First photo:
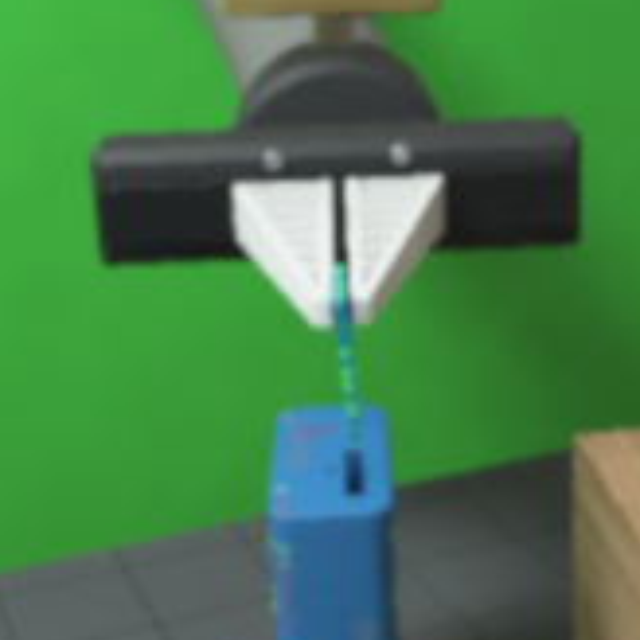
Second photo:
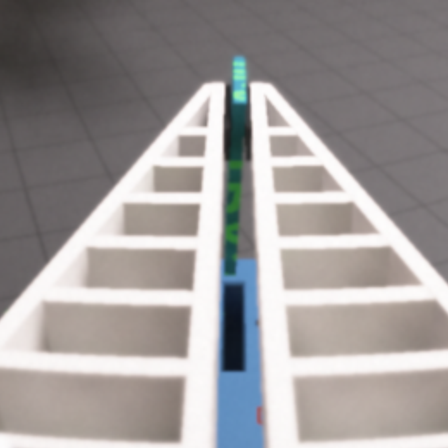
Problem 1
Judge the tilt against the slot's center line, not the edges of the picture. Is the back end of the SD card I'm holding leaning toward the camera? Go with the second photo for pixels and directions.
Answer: No.
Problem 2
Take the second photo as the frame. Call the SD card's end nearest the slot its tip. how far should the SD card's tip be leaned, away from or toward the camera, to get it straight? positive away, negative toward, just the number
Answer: +3°
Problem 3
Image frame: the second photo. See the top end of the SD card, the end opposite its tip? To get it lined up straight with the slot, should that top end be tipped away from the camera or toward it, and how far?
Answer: Toward the camera, 3 degrees.
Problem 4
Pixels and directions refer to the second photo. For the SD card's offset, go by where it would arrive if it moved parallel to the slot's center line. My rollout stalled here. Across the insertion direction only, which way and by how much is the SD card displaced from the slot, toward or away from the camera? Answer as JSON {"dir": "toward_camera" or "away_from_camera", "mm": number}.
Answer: {"dir": "away_from_camera", "mm": 6.8}
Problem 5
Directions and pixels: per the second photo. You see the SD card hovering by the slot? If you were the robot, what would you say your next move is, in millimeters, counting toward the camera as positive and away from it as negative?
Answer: +6.8 mm
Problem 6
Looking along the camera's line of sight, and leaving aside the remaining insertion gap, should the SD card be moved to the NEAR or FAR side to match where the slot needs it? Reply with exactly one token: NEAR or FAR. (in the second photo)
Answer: NEAR
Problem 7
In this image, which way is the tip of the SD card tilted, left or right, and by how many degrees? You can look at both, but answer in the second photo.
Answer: Left, 3 degrees
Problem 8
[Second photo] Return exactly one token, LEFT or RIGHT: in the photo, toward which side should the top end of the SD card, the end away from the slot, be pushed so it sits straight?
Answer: LEFT
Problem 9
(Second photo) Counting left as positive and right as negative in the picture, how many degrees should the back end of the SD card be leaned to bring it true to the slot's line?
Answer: 3°
